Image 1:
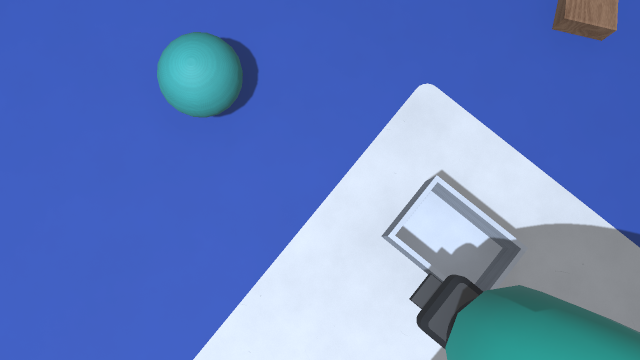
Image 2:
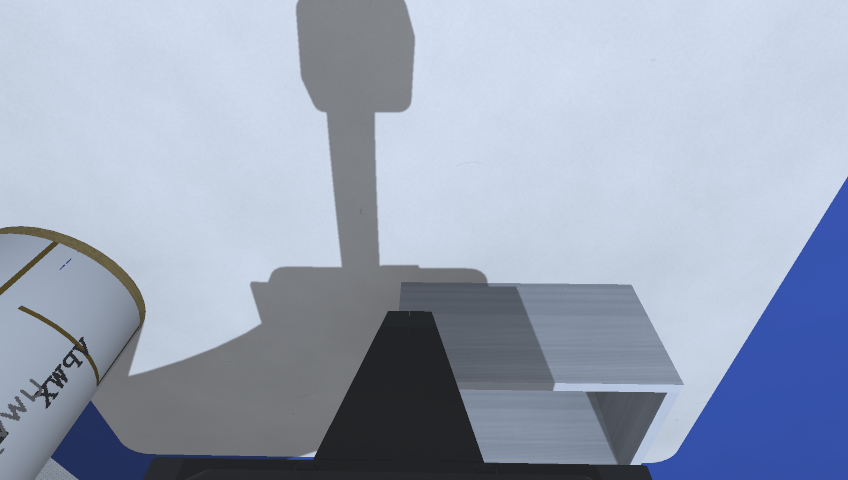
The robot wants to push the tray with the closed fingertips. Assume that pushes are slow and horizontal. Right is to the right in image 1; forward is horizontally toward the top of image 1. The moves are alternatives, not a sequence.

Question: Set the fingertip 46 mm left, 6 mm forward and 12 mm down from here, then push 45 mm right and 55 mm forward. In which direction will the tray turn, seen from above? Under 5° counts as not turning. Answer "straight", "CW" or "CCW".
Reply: straight

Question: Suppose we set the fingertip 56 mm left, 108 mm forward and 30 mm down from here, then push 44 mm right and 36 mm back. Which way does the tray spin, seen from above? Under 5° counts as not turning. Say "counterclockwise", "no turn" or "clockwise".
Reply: no turn

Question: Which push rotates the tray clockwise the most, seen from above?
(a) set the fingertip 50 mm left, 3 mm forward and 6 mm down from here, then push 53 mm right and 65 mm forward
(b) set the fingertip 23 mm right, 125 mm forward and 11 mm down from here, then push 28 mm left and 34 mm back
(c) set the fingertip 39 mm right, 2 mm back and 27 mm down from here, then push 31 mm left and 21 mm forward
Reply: (c)

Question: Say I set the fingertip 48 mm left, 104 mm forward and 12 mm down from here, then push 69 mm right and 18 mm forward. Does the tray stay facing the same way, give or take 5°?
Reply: No.
